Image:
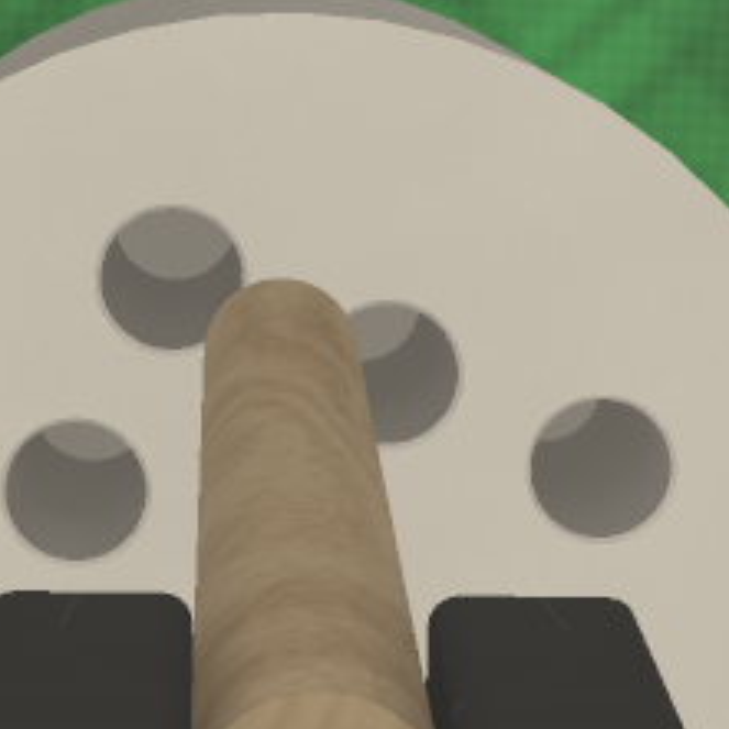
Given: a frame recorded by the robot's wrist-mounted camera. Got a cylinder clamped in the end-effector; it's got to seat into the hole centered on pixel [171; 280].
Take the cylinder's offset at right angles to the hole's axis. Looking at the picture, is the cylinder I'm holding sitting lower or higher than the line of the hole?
lower
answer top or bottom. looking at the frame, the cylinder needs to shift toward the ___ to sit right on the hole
top
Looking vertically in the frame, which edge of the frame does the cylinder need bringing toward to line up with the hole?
The top edge
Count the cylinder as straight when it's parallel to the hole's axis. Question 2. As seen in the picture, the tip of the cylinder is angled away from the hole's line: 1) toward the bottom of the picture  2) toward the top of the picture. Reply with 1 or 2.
2
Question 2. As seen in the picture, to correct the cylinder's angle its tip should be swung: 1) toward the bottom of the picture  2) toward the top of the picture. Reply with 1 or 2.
1
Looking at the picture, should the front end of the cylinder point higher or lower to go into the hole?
lower
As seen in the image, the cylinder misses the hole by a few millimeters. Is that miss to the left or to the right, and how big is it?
To the right, 8.4 mm
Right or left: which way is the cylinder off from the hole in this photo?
It's off to the right.
